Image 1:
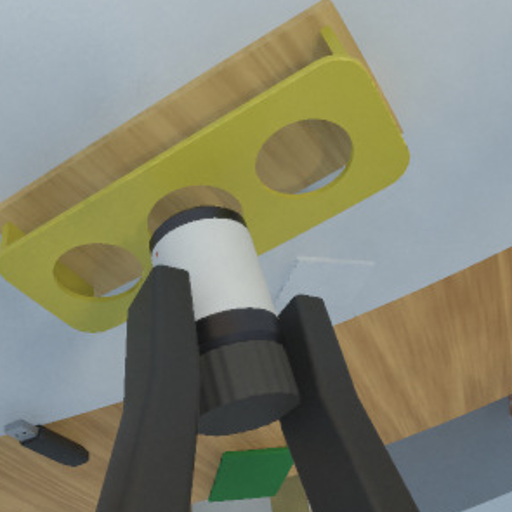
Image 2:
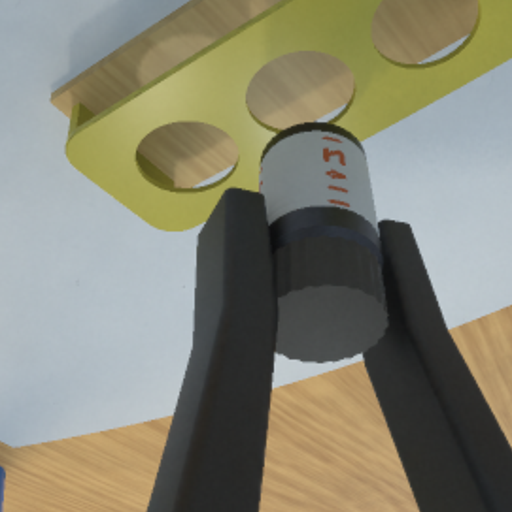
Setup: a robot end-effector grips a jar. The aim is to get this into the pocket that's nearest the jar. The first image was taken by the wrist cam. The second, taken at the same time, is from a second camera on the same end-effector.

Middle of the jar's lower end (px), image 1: [196, 232]
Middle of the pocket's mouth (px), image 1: [195, 221]
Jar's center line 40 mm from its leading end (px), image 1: [236, 377]
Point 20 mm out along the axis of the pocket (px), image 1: [204, 277]
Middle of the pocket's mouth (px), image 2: [301, 95]
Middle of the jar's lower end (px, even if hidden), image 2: [312, 160]
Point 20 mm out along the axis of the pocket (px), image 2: [314, 154]
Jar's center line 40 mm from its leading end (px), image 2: [321, 289]
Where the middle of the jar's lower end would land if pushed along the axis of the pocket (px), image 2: [304, 122]
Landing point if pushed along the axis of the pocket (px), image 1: [191, 197]

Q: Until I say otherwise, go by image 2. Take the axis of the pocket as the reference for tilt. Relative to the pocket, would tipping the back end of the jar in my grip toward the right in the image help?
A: Yes

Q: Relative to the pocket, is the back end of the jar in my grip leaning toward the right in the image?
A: No

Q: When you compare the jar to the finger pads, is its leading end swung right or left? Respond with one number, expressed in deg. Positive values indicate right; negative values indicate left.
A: 9

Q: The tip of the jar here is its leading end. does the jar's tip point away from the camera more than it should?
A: yes

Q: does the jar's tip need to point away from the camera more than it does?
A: no

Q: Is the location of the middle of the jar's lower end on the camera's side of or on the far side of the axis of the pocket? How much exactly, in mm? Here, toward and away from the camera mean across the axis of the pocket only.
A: Far side, 9.2 mm

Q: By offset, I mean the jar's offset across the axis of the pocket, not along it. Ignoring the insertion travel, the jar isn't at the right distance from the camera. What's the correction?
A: Bring it closer to the camera.
